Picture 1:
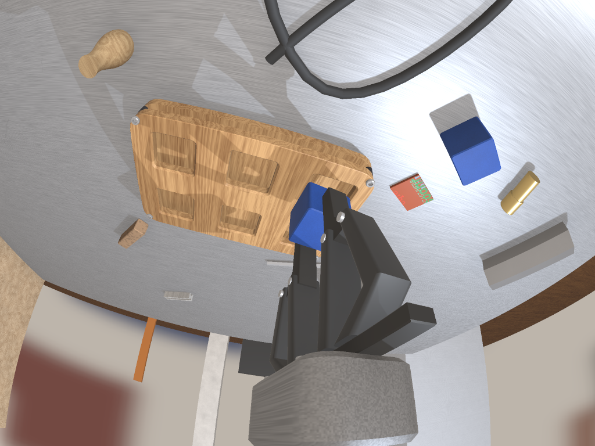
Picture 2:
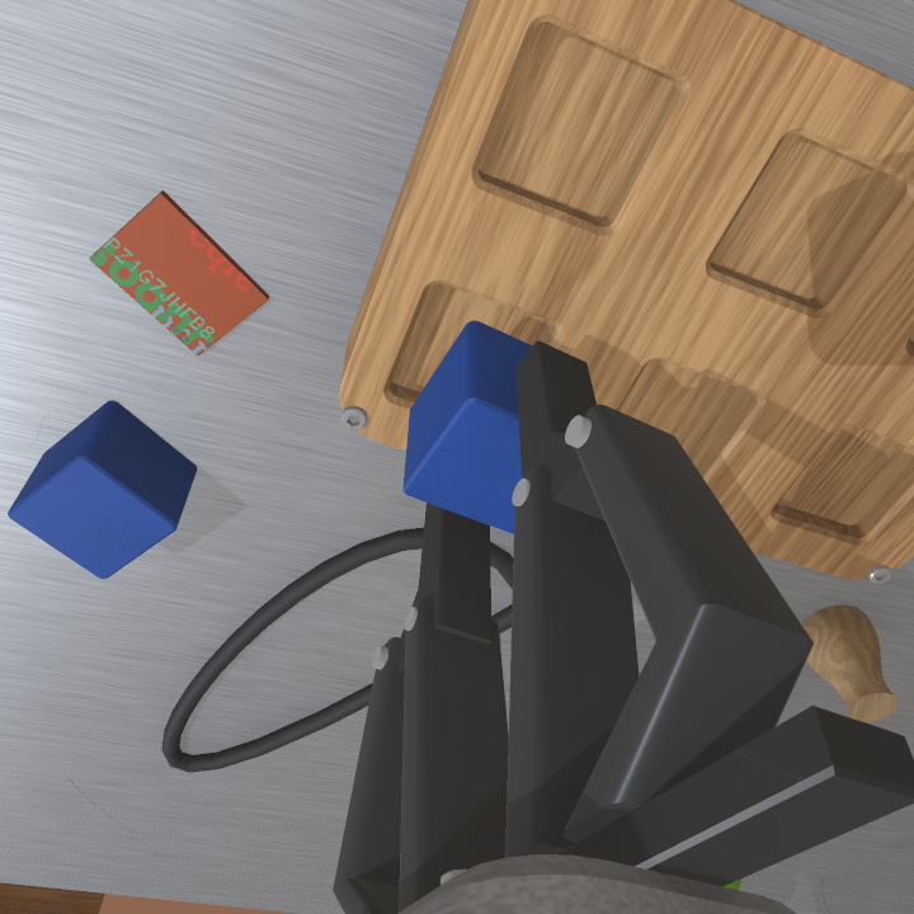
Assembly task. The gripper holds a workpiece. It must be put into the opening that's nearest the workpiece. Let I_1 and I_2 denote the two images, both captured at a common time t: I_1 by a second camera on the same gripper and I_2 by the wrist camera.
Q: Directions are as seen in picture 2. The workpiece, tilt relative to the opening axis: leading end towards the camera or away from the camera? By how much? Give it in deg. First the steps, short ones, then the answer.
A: Leading end at (497, 392)
20 mm back along its center line: (499, 457)
If it were straight, that would be at (505, 446)
The difference has a component of 10.6 px away from the camera
At about 4.06 px/mm, that's 10.6 / 4.06 = 2.6 mm
Its tail end leans asin(2.6 / 20) = 7° that way, so its leading end points towards the camera
Final answer: Towards, 7°
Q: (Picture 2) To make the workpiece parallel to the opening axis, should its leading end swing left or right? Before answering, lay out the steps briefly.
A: Leading end at (497, 392)
20 mm back along its center line: (499, 457)
If it were straight, that would be at (505, 446)
The difference has a component of 7.4 px left
At about 5.08 px/mm, that's 7.4 / 5.08 = 1.5 mm
Its tail end leans asin(1.5 / 20) = 4° that way, so its leading end points right
Final answer: Left
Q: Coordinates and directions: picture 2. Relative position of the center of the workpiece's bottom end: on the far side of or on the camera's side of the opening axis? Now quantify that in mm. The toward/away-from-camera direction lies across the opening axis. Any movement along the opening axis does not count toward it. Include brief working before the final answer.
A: Picture 2: leading end at (497, 392), opening at (472, 363)
Picture 1: leading end at (319, 205), opening at (327, 196)
Let g be the gap along the axis, d the offset away from picture 2's camera, and s the offset to the right in picture 2
s ≈ 4.7 mm
In picture 2 it looks 6.8 mm out along the axis: 0.51 g + 0.86 d - 0.02 s = 6.8
In picture 1 it looks 6.0 mm out along the axis: 0.73 g - 0.68 d + 0.09 s = 6.0
Solving: g = 9.7 mm, d = 2.2 mm
Final answer: Far side, 2.2 mm
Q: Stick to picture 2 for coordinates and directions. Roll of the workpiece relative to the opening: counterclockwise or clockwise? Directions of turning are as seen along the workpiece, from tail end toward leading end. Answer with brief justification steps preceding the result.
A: Across its leading end, its midline runs from (439, 367) to (552, 415)
Matched to the opening, that would run from (436, 372) to (555, 411)
So it's rolled about 6° clockwise
Final answer: Clockwise
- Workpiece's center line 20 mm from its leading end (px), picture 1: (320, 227)
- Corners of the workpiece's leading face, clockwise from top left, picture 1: (309, 181), (349, 197), (328, 226), (290, 212)
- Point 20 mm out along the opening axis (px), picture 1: (327, 219)
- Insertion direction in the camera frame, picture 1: [0.06, -0.80, 0.60]
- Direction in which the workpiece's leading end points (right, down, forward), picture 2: [0.02, -0.70, 0.71]
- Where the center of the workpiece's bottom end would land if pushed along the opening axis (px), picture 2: (493, 368)
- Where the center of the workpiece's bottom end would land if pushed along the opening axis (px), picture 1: (320, 194)
